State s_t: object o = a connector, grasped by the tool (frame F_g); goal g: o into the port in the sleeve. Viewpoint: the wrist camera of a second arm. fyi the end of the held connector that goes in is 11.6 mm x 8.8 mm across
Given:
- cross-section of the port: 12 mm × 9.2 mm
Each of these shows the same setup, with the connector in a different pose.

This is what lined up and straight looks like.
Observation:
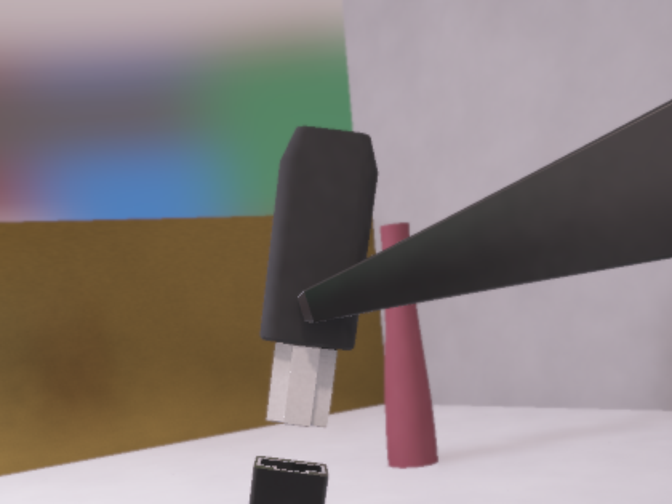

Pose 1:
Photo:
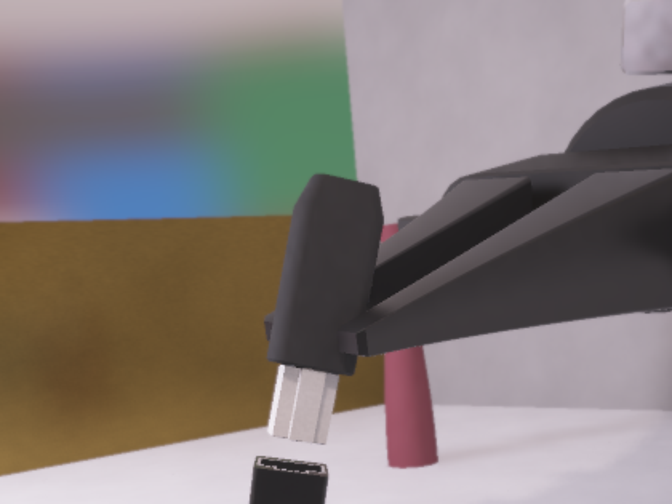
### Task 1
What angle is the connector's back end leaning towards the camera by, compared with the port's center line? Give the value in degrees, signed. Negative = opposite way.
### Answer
-3
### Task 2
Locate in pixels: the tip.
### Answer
(296, 438)
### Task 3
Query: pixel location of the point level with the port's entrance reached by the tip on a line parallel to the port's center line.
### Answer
(294, 454)

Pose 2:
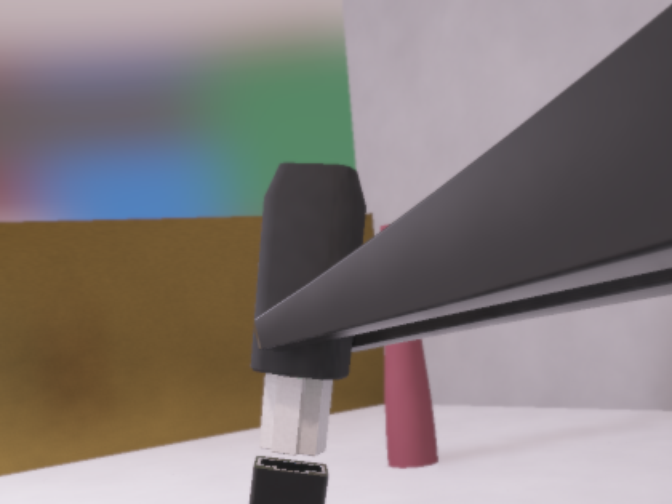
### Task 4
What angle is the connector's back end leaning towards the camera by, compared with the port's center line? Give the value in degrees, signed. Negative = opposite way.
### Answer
1
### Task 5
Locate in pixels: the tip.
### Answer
(292, 450)
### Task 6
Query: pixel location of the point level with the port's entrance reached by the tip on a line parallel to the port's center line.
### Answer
(290, 464)

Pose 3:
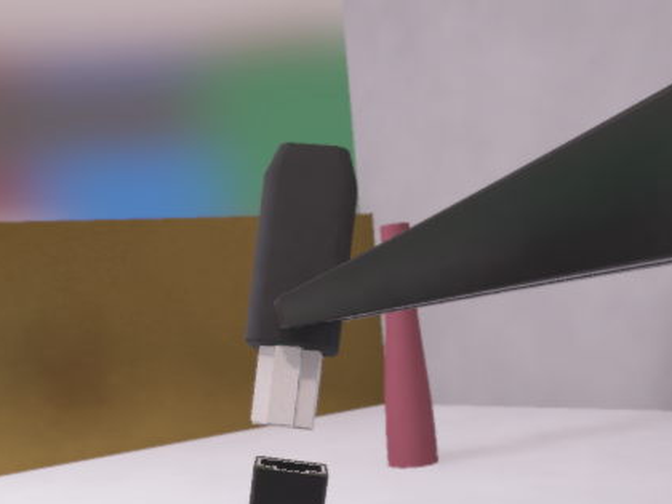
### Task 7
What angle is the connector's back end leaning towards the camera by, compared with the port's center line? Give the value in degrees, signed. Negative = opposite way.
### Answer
-10
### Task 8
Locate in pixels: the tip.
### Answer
(282, 426)
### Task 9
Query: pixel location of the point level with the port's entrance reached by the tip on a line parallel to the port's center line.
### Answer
(278, 463)

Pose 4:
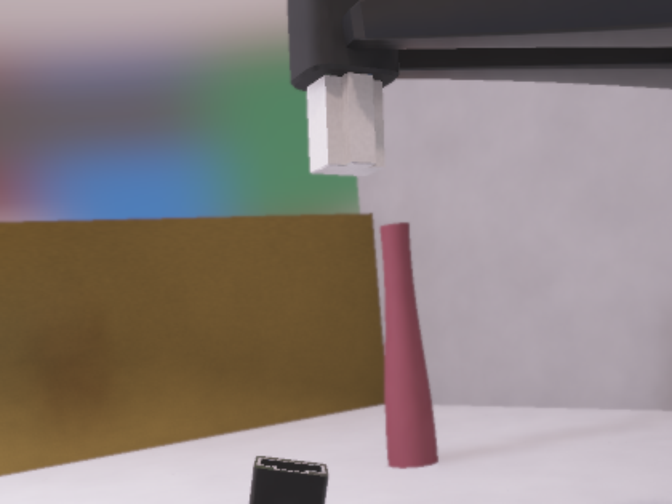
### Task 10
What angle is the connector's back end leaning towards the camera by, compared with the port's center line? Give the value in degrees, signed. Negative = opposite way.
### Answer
-2
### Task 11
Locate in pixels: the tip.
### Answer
(347, 171)
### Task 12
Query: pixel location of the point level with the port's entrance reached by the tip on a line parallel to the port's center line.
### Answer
(308, 469)
